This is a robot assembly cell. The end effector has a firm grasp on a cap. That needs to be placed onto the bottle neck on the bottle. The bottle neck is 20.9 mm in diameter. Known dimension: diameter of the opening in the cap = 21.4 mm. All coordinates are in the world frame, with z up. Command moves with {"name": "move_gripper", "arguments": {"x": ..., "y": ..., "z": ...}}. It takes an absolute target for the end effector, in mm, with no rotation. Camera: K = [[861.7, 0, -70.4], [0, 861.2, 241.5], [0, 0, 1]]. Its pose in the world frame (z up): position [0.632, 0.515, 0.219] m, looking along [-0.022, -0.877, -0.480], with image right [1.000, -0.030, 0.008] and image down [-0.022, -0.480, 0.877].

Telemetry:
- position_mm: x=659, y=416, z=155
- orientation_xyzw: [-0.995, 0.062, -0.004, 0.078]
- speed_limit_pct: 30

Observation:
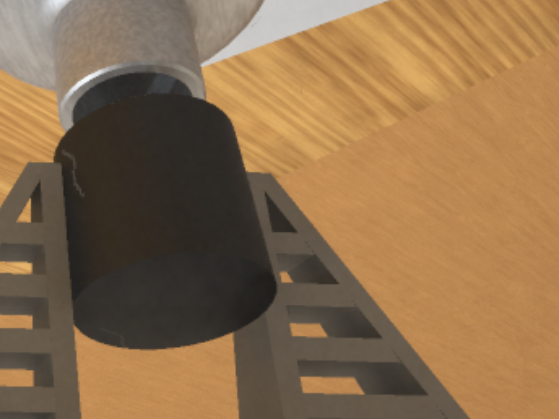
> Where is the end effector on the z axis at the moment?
155 mm
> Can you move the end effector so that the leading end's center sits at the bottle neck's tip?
{"name": "move_gripper", "arguments": {"x": 659, "y": 414, "z": 147}}
